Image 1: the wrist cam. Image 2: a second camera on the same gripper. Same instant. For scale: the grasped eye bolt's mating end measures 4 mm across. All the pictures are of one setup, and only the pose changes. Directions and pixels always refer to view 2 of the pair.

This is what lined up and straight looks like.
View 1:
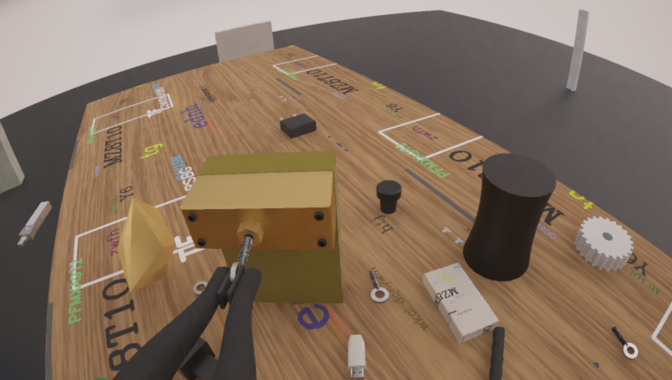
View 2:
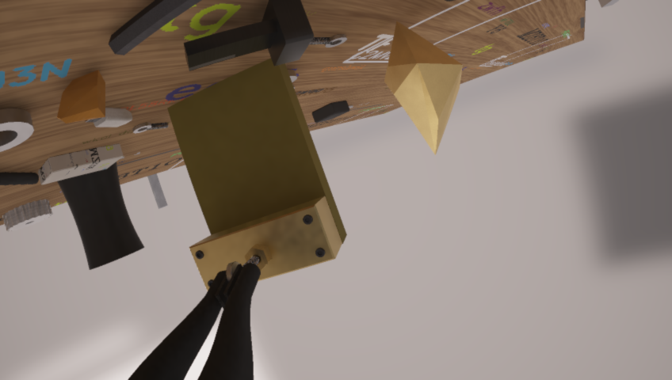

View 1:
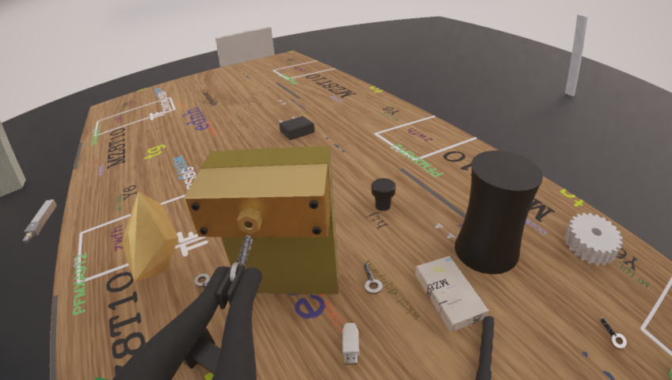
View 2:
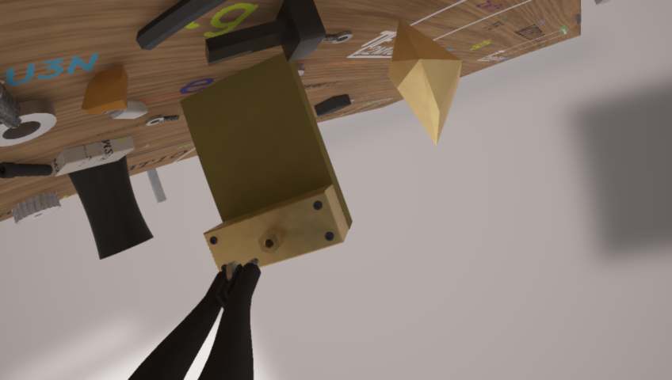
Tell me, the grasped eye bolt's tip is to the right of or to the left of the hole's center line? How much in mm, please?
left, 2.5 mm
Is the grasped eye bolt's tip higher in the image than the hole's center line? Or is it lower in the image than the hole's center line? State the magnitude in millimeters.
lower, 5.2 mm
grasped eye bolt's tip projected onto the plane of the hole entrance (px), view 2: (264, 252)
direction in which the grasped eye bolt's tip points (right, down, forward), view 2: [0.14, -0.09, 0.99]

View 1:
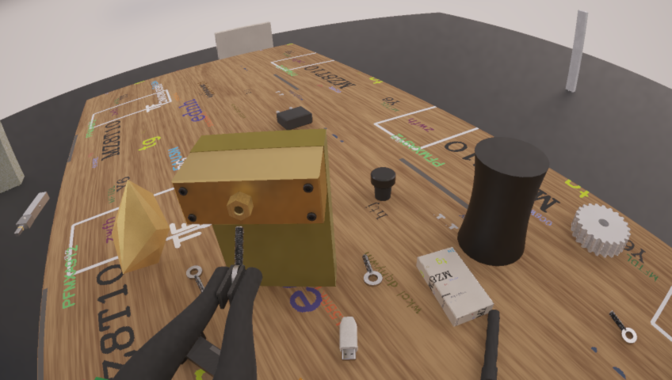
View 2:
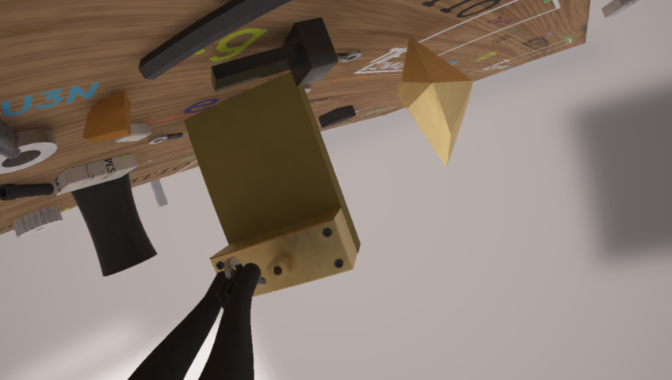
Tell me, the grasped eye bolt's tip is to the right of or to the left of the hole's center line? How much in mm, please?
left, 3.4 mm
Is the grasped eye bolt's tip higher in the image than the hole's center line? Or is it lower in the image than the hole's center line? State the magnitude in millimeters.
lower, 1.5 mm
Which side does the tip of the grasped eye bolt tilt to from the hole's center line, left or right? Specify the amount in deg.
right, 13.1°
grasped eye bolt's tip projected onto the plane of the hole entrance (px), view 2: (270, 272)
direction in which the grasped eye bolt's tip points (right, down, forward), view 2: [0.34, 0.38, 0.86]

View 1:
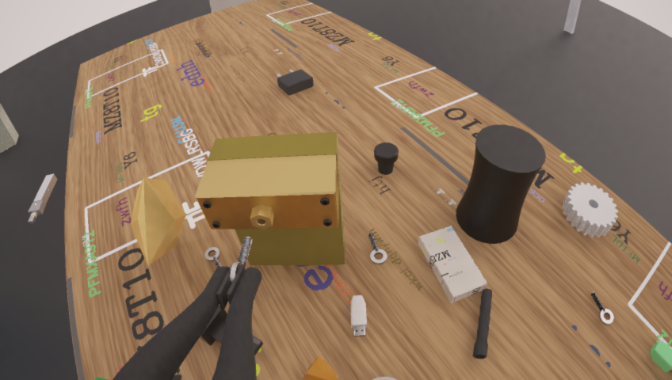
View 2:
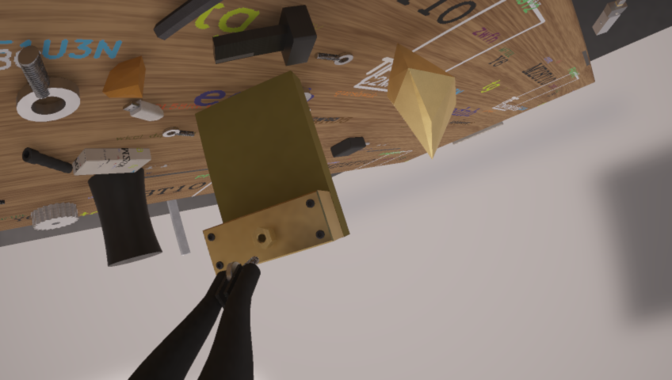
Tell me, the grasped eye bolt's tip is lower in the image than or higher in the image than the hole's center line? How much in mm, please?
lower, 9.5 mm
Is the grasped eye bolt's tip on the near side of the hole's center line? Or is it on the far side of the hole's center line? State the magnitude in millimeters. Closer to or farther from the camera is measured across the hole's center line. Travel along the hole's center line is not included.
near side, 1.8 mm
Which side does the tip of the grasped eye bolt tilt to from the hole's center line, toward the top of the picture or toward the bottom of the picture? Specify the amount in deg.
up, 10.2°
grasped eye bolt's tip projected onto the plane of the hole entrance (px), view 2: (269, 254)
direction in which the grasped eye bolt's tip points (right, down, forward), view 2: [0.14, -0.13, 0.98]
